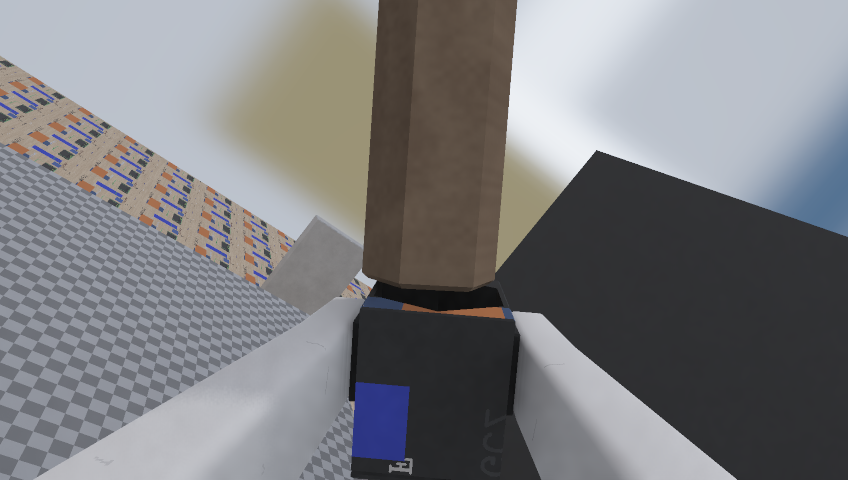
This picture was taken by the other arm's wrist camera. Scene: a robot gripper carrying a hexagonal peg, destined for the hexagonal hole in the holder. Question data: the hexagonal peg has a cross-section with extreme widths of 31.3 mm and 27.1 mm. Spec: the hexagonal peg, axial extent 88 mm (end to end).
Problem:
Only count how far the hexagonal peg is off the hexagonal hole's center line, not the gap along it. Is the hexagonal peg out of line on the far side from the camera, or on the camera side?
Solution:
On the far side from the camera, 3.5 mm.

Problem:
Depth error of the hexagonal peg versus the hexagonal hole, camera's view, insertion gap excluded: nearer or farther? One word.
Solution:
farther

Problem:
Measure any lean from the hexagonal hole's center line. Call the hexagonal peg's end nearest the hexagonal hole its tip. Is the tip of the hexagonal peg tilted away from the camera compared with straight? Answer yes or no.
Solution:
no

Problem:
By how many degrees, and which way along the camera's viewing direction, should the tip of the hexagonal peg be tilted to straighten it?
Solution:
4.3° away from the camera

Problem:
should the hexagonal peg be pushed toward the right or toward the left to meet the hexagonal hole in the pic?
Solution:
toward the right

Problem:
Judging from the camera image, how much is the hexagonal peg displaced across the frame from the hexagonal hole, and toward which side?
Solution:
2.6 mm toward the left

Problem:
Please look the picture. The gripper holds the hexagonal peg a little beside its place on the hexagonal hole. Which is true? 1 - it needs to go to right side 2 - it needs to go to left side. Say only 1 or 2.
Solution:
1
